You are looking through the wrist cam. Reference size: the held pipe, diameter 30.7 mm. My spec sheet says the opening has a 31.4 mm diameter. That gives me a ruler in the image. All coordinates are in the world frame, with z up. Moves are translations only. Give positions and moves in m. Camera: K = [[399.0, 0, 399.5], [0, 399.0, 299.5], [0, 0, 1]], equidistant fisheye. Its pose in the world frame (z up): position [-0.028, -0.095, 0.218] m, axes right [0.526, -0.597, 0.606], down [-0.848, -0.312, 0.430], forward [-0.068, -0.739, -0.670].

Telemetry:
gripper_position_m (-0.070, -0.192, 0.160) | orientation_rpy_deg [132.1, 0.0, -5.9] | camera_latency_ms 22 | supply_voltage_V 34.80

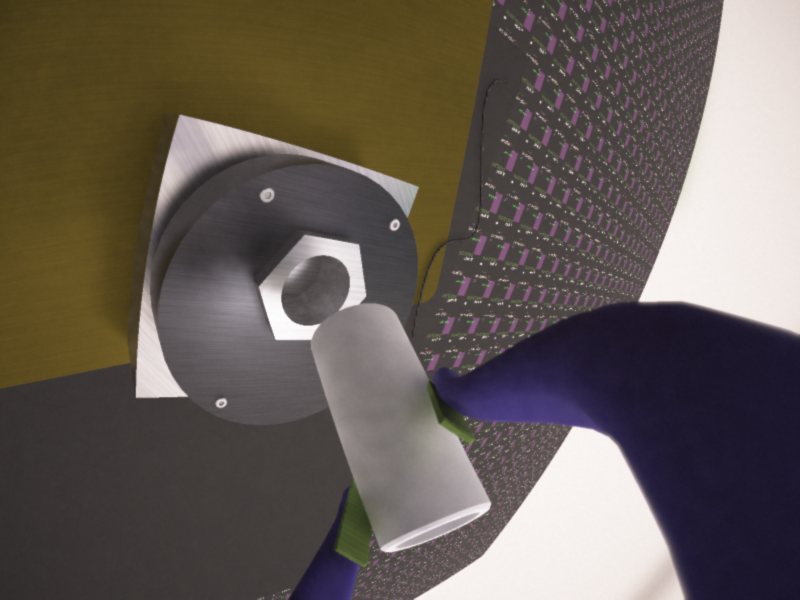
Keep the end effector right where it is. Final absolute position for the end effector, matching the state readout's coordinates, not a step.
(-0.070, -0.192, 0.160)
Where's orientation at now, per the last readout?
[132.1, 0.0, -5.9]
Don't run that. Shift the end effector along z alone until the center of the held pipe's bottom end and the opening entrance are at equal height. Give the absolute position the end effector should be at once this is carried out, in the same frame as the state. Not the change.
(-0.070, -0.192, 0.125)
